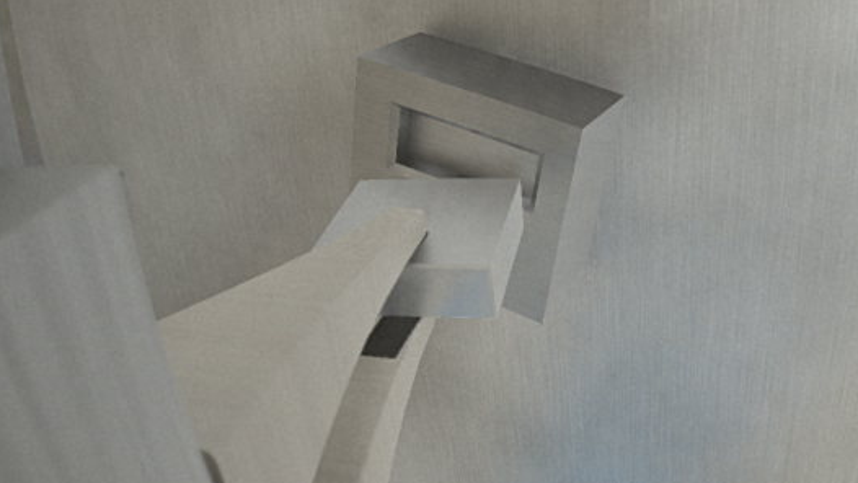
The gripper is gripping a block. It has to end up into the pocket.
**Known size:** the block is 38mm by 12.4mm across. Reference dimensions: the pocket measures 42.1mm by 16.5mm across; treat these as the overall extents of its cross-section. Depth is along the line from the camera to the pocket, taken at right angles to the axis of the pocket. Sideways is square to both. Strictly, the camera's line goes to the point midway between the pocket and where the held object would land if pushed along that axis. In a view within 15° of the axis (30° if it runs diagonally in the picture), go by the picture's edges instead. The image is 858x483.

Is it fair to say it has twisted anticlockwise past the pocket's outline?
Yes

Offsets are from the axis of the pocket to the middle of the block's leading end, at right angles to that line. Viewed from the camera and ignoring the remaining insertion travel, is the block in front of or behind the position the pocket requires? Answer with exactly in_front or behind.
in_front

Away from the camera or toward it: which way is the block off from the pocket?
toward

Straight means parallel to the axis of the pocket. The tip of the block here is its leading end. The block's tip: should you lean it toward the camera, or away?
toward

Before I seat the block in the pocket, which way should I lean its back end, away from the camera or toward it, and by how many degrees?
Away from the camera, by 11.5 degrees.

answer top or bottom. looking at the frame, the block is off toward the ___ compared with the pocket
bottom

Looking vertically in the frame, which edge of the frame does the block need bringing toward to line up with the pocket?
The top edge

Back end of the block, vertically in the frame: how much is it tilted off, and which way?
13.4°, down

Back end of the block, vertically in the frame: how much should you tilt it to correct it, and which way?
13.4°, up
